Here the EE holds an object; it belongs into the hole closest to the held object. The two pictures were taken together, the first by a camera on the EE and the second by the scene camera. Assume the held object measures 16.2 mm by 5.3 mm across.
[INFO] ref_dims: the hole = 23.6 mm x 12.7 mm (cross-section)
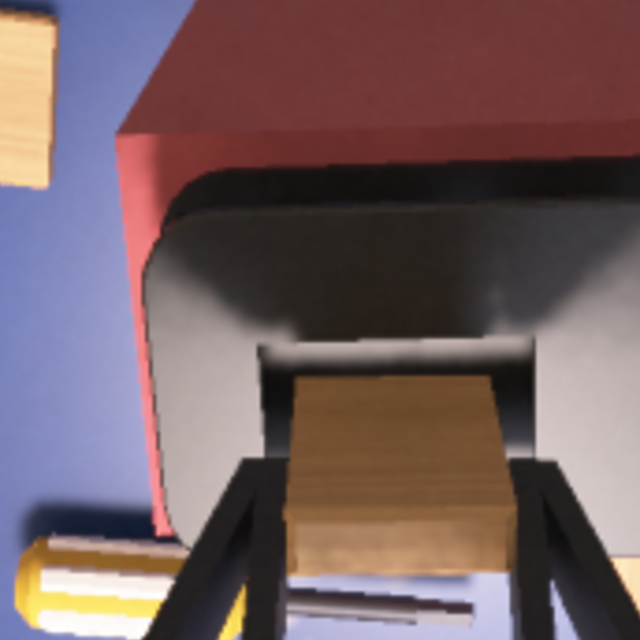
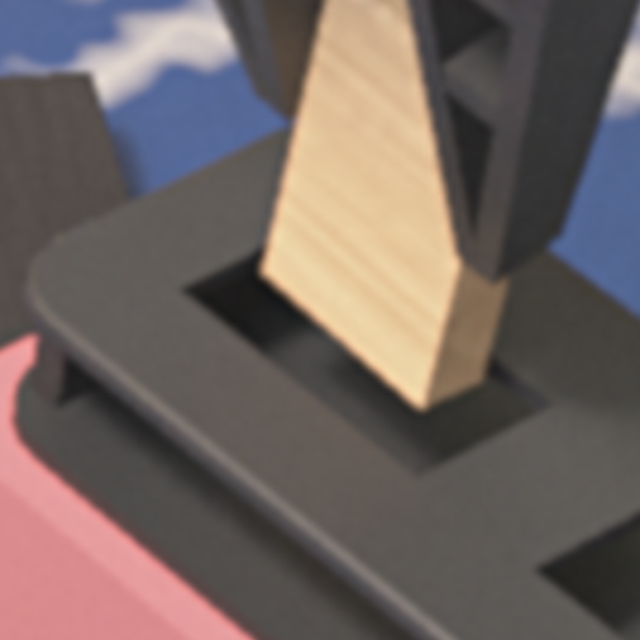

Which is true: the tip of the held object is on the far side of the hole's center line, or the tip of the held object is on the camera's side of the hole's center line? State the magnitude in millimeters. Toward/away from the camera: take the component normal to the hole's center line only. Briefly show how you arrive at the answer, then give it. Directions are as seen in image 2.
Image 2: tip at (368, 333), hole at (364, 346)
Image 1: tip at (392, 402), hole at (398, 408)
Let g be the gap along the axis, d the offset away from image 2's camera, and s the offset to the right in image 2
s ≈ 0.1 mm
In image 2 it looks 0.9 mm out along the axis: 0.75 g + 0.66 d = 0.9
In image 1 it looks -0.5 mm out along the axis: 0.41 g - 0.68 d - 0.61 s = -0.5
Solving: g = 0.4 mm, d = 0.9 mm
=> far side, 0.9 mm
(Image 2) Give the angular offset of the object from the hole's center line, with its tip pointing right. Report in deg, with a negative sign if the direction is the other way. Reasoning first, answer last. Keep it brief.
Tip at (368, 333)
10 mm back along its center line: (396, 225)
If it were straight, that would be at (389, 225)
The difference has a component of 7.0 px right
At about 15.18 px/mm, that's 7.0 / 15.18 = 0.5 mm
Its back end leans asin(0.5 / 10) = 3° that way, so its tip points left
=> -3
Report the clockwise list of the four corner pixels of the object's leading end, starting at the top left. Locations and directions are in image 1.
(306, 382), (479, 381), (478, 422), (306, 423)
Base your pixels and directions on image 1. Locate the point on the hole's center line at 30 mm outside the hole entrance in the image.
(398, 585)
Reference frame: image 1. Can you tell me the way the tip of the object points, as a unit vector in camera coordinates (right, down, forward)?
[-0.04, -0.37, 0.93]
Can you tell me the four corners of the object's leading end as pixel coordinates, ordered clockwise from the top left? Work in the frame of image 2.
(277, 282), (318, 264), (462, 386), (420, 405)
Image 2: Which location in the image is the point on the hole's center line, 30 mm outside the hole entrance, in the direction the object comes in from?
(426, 9)
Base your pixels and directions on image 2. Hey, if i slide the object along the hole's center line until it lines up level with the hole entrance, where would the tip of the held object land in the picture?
(368, 338)
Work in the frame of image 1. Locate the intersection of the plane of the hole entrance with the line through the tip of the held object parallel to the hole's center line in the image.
(392, 400)
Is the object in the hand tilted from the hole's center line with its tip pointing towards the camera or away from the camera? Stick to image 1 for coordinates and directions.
away
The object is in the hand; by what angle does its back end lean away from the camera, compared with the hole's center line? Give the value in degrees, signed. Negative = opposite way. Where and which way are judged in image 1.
-2
